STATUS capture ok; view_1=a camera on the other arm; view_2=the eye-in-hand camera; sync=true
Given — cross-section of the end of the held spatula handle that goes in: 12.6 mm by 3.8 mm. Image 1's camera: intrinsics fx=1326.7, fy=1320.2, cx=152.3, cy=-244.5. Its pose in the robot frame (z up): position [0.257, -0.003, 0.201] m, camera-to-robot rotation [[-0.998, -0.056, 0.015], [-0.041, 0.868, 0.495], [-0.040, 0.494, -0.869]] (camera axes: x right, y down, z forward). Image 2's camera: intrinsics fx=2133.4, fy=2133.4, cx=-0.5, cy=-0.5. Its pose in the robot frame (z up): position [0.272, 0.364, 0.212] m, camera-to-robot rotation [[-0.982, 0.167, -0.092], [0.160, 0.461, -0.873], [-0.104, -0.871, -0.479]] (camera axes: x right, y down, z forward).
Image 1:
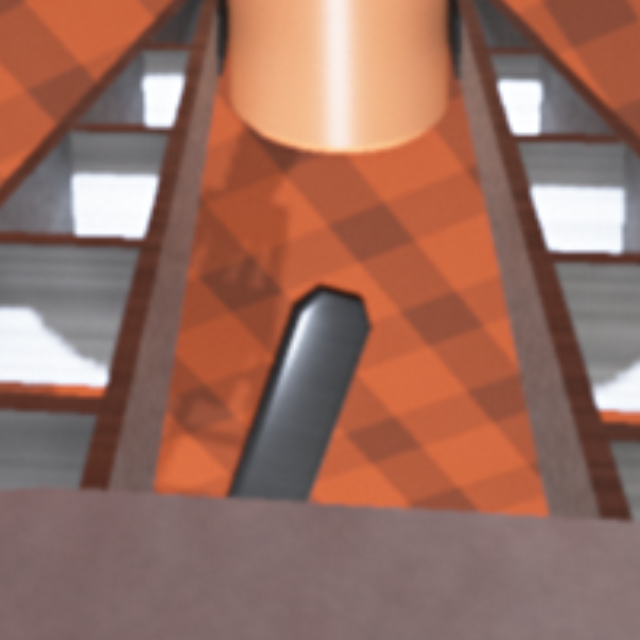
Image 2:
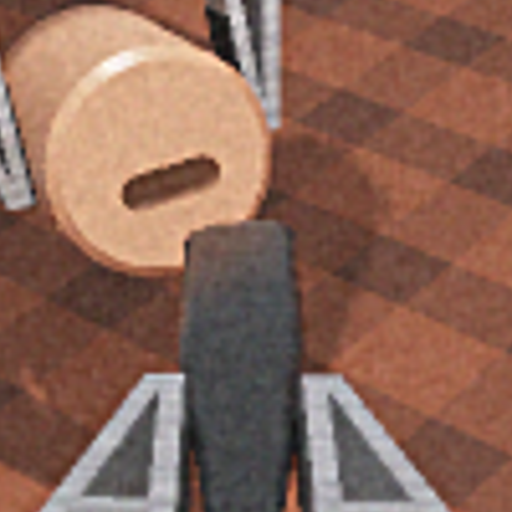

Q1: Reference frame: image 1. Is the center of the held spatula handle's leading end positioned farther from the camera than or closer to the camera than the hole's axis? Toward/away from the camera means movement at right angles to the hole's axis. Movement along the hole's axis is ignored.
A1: closer

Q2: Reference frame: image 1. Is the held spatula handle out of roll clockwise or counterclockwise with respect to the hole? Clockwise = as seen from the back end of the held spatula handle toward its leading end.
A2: clockwise

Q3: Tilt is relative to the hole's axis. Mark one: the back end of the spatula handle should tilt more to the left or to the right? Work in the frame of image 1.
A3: right

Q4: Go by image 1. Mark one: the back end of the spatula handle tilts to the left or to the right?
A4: left

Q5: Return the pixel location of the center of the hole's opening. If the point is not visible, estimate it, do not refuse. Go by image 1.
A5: (340, 97)

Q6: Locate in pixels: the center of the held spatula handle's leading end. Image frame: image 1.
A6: (340, 292)

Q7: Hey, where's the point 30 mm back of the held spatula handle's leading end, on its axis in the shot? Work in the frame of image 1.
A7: (281, 458)

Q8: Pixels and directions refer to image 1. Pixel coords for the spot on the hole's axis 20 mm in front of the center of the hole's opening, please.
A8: (342, 221)

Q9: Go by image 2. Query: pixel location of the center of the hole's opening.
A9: (171, 183)

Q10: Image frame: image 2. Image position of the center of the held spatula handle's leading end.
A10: (240, 230)

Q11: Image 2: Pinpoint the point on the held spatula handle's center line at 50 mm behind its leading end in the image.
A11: (242, 394)

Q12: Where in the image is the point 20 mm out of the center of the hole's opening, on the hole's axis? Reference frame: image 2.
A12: (218, 220)

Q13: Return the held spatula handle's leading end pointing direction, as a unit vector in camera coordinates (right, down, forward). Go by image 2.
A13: [0.10, -0.20, 0.97]

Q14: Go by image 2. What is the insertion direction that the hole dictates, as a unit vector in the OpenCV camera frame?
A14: [-0.21, -0.14, 0.97]

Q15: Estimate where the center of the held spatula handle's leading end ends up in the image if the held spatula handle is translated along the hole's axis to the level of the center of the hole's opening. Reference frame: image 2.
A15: (164, 172)

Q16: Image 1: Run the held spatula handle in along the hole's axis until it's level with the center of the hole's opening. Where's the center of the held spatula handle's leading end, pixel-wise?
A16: (337, 102)

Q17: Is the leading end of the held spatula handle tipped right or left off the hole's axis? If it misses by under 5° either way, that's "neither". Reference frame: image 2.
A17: right
